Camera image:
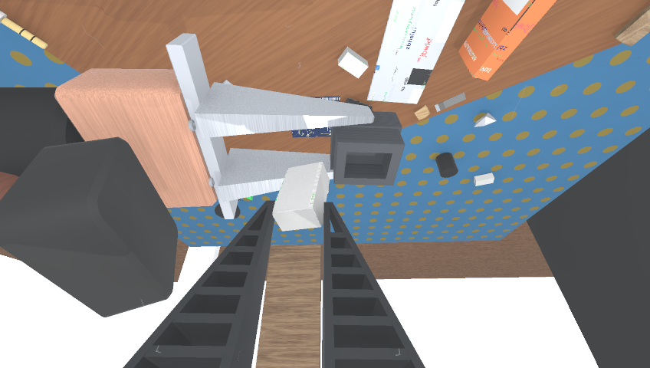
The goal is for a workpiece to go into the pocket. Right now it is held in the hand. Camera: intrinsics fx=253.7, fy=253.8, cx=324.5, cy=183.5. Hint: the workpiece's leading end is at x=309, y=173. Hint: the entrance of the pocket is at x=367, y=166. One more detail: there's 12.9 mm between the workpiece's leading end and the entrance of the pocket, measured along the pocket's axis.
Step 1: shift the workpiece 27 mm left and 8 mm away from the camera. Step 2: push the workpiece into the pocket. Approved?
Not yet. That move goes the wrong way. Swing the workpiece's tail end 6.9 deg right, pivoting on its tip. Turn it 19.7 deg clockwise, as seen from its tail end. Shift the workpiece 27 mm right and 8 mm away from the camera. Then push it straight in.

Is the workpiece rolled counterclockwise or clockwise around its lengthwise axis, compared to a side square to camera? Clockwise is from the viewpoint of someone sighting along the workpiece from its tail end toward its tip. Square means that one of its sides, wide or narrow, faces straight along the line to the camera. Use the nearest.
counterclockwise

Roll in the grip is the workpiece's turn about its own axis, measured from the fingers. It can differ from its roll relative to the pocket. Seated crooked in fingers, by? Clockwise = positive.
-19.7°

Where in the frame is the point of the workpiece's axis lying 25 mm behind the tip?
x=297, y=216

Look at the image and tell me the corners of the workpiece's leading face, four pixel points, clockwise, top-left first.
x=288, y=167, x=322, y=161, x=329, y=179, x=296, y=185

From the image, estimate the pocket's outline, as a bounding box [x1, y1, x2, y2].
[343, 151, 392, 178]

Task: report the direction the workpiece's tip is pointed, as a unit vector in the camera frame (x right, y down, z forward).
[0.12, -0.65, 0.75]

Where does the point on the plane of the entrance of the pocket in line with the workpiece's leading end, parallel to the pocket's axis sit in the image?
x=310, y=156

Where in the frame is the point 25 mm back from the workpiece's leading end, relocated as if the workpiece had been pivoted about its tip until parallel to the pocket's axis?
x=305, y=216
